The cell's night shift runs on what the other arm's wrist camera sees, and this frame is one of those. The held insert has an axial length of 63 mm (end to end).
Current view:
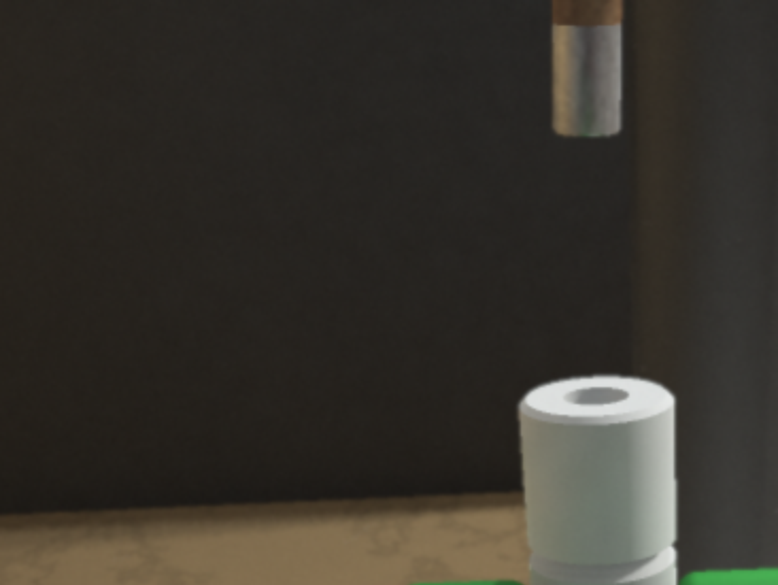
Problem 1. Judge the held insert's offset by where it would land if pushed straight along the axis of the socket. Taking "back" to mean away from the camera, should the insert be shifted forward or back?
back
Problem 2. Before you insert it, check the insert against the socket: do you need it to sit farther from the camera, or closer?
Farther
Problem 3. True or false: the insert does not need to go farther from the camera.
False
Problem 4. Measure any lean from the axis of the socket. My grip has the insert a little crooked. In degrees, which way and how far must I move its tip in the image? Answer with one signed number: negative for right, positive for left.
-2°
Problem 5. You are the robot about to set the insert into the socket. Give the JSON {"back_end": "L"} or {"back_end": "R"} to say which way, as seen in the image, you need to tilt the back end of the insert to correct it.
{"back_end": "L"}
